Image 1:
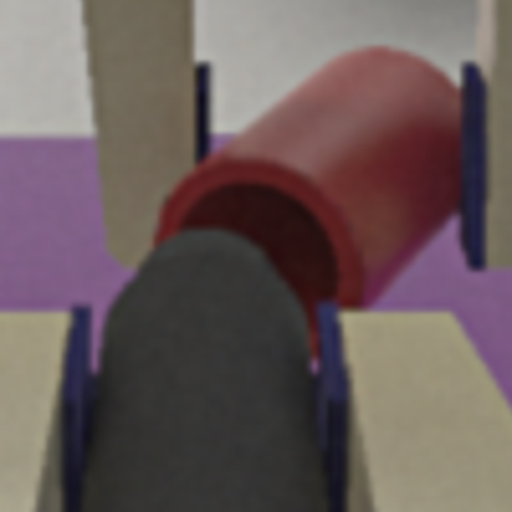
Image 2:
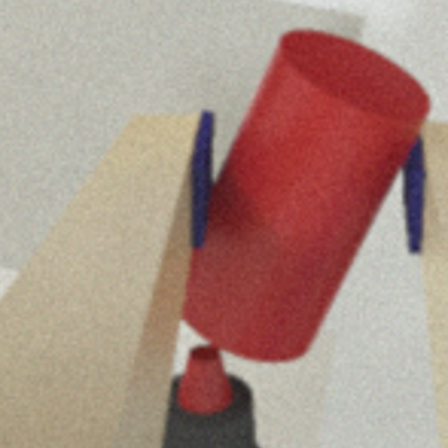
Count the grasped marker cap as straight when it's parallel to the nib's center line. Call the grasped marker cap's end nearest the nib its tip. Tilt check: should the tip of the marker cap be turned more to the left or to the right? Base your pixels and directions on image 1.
right

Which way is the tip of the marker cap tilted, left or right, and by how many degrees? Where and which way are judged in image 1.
Left, 21.9 degrees

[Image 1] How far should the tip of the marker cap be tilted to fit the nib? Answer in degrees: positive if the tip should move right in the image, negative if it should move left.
+21.9°

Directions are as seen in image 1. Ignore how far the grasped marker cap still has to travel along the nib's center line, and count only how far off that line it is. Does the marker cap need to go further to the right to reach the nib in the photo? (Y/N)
N

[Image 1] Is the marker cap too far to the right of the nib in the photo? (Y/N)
Y

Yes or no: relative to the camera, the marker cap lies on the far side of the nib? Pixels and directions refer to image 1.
Yes

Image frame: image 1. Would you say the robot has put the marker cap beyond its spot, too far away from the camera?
Yes

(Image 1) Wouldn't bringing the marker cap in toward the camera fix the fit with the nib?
Yes
